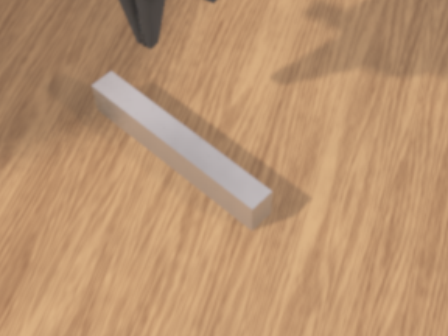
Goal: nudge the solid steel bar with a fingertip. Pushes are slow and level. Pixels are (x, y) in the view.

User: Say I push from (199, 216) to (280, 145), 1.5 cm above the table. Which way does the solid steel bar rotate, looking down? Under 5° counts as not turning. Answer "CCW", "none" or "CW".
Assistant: CCW
